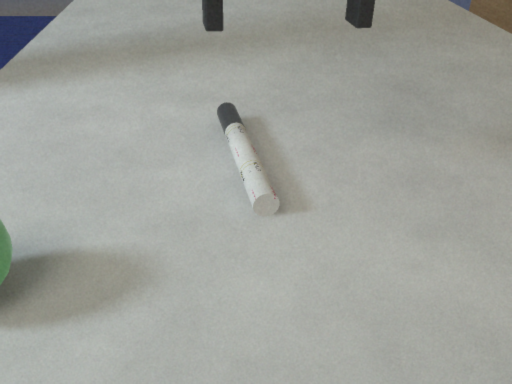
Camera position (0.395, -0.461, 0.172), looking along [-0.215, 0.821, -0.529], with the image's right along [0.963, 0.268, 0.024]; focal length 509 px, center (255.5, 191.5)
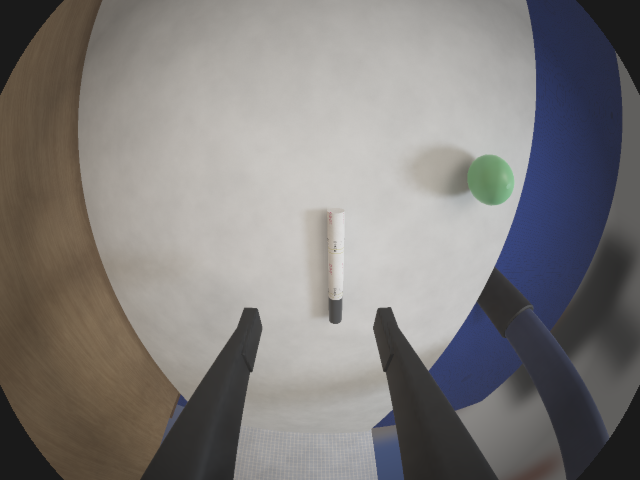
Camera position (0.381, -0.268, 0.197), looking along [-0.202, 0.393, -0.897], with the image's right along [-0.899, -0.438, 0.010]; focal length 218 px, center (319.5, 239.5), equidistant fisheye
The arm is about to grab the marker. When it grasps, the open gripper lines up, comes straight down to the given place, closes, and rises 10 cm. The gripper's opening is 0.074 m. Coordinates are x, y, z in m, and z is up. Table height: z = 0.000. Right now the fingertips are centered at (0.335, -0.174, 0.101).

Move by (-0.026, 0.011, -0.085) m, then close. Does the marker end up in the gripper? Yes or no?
No

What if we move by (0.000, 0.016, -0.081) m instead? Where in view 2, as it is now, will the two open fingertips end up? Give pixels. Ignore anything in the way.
(272, 268) and (348, 269)

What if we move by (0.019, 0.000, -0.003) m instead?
(234, 304) and (348, 307)
